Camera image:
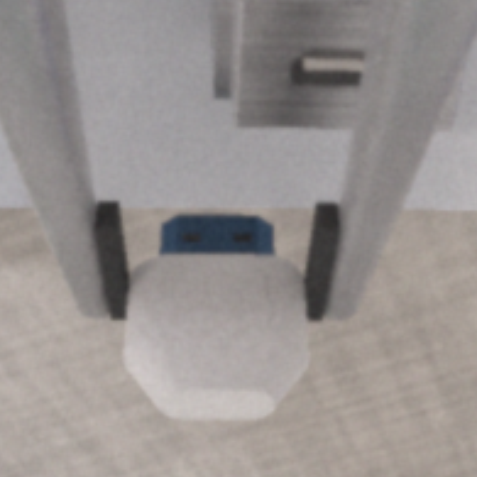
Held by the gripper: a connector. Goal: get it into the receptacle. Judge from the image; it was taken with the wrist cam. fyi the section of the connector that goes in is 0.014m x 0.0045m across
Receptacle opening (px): (353, 68)
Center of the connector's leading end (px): (217, 225)
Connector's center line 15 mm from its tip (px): (216, 318)
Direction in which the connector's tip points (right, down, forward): [0.00, -0.73, 0.68]
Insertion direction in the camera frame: [-0.03, -0.66, 0.75]
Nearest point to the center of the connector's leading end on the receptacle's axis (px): (356, 79)
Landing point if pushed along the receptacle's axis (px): (216, 214)

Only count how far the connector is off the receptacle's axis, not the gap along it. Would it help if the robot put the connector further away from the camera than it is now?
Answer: No

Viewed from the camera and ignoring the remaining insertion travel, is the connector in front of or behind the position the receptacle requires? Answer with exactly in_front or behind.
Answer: behind

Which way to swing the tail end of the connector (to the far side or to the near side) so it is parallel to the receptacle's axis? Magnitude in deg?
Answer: 5.0° to the near side

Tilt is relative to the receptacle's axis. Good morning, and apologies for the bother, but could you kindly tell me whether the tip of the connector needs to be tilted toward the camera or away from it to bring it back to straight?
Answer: Away

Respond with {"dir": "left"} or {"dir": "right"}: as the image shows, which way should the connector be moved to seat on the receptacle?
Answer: {"dir": "right"}

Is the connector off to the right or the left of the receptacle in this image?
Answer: The left
